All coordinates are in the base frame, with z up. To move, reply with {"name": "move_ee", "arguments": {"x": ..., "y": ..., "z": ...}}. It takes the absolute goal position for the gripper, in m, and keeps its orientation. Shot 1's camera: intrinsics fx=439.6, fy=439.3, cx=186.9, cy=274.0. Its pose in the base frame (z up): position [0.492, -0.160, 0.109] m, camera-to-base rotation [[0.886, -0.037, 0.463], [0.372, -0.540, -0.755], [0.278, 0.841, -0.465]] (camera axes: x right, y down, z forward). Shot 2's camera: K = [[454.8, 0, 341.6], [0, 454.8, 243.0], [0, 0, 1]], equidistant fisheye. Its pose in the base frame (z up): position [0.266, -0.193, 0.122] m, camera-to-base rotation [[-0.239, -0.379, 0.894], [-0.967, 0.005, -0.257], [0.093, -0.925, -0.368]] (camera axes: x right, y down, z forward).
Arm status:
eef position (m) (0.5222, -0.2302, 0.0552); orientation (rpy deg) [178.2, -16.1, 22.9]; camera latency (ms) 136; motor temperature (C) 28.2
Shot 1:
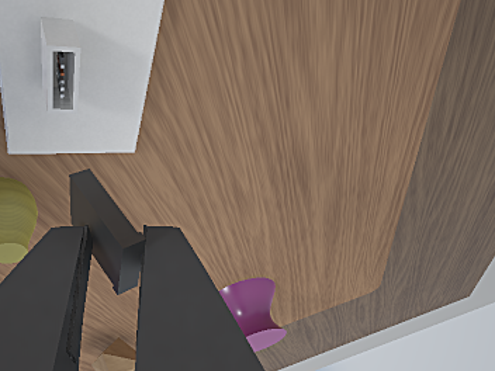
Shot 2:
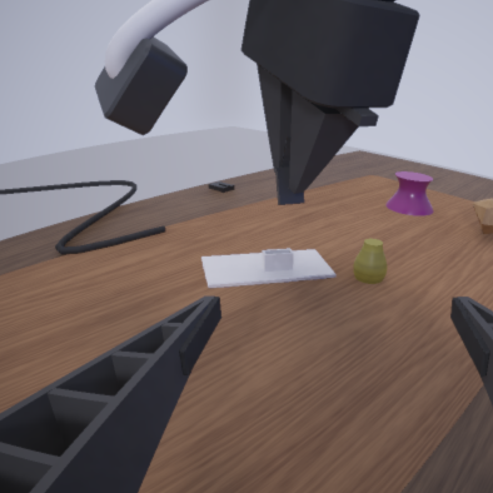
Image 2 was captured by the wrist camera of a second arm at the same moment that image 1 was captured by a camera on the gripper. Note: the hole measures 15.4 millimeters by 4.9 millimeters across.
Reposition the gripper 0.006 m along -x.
{"name": "move_ee", "arguments": {"x": 0.5162, "y": -0.2302, "z": 0.0552}}
